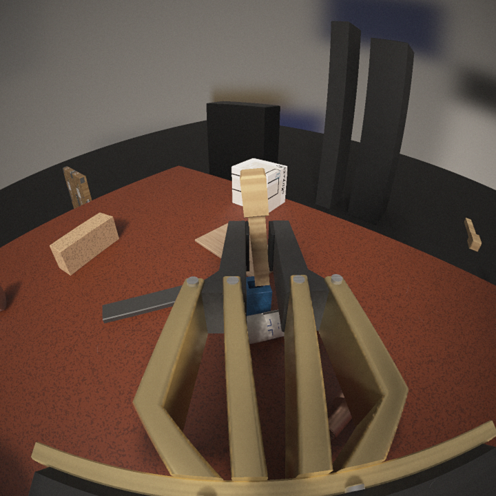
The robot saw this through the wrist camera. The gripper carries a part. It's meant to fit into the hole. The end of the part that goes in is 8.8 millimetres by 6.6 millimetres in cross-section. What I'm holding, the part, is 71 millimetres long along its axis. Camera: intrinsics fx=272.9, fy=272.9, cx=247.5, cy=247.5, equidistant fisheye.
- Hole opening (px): (255, 284)
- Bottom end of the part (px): (262, 281)
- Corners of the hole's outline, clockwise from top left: (247, 281), (261, 279), (263, 287), (249, 288)
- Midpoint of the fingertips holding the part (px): (258, 239)
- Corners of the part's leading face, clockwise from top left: (255, 279), (268, 277), (269, 284), (255, 286)
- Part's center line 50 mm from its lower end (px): (256, 210)
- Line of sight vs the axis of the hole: 47°
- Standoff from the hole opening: 3.4 mm
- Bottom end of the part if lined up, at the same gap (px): (255, 280)
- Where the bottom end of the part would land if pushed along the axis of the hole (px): (262, 285)

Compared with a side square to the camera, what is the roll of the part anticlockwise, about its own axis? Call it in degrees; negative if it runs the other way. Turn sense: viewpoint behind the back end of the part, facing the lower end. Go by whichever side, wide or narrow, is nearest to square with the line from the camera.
0

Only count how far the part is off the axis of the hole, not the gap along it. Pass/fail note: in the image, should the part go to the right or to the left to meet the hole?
To the left

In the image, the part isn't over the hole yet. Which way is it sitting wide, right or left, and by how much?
Right, 4.4 mm

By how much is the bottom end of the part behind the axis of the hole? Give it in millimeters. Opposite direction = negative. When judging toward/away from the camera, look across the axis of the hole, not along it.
-1.3
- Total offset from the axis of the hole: 4.6 mm
